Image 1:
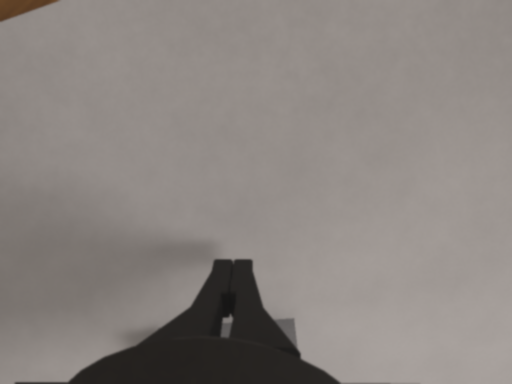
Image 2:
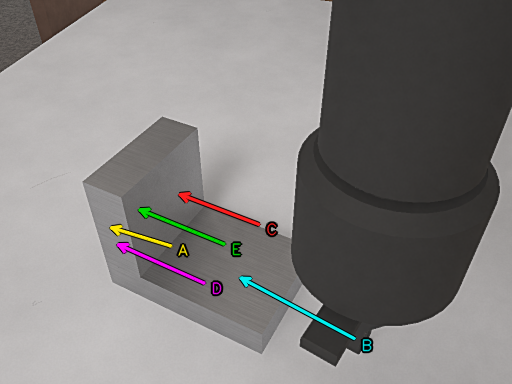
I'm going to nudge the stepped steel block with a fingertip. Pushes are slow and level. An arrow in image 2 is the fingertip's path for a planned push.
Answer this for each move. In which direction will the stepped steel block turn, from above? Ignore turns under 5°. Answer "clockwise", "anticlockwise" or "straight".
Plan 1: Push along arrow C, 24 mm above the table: anticlockwise
